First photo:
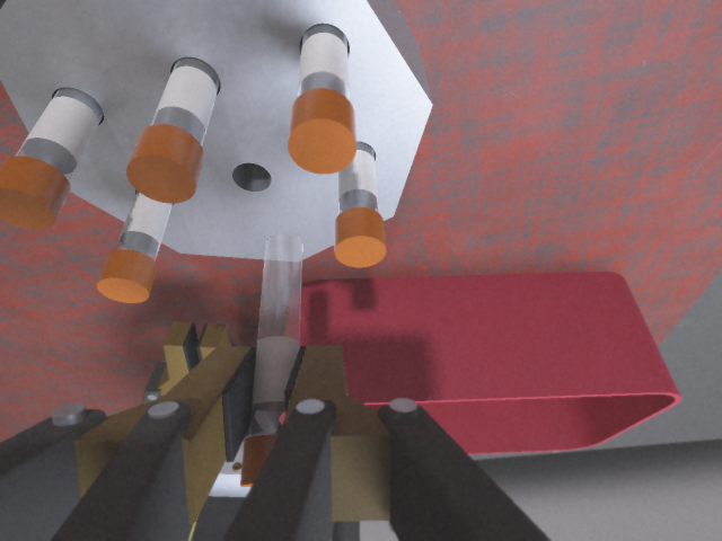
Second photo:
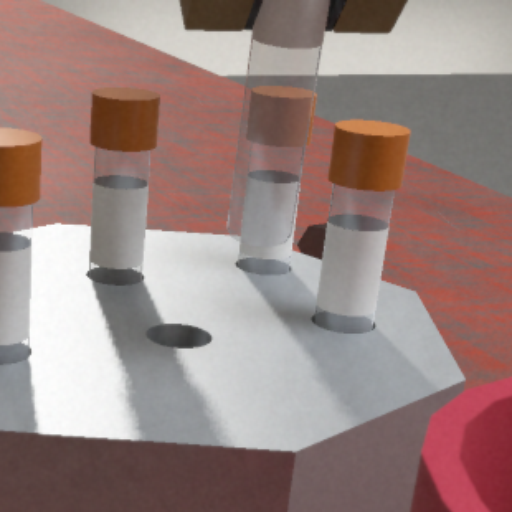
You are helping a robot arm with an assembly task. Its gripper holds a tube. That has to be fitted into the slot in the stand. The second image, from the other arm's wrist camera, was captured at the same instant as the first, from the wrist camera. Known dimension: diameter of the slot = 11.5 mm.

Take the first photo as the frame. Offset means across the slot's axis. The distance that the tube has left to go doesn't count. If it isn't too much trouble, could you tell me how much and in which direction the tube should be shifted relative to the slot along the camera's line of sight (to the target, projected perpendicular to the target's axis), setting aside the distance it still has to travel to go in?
3.7 mm toward the camera
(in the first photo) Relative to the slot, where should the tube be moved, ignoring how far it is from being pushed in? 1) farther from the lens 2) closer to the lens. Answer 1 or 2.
2
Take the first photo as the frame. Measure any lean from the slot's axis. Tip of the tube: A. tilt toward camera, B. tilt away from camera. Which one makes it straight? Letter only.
B
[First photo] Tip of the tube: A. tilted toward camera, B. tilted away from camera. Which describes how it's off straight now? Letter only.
A
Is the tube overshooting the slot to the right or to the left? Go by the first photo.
right
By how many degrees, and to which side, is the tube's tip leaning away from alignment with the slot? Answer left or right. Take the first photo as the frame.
2 degrees, left
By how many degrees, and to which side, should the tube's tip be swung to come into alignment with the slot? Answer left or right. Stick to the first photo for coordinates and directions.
2 degrees, right
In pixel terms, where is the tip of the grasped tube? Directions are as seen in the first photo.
[284, 242]
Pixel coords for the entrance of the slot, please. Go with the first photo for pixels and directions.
[252, 177]
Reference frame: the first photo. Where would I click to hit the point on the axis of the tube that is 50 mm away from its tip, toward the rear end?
[273, 424]
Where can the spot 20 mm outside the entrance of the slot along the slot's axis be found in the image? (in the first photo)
[243, 228]
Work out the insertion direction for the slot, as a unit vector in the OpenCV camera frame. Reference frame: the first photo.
[-0.04, -0.82, 0.58]
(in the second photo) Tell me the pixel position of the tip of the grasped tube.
[258, 235]
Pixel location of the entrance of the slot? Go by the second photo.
[179, 335]
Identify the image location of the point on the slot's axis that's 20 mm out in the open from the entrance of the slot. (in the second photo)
[188, 222]
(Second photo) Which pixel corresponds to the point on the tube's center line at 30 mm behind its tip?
[286, 45]
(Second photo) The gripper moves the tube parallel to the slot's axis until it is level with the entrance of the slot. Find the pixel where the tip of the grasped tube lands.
[245, 350]
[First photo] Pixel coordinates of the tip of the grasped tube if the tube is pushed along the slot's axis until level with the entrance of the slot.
[288, 192]
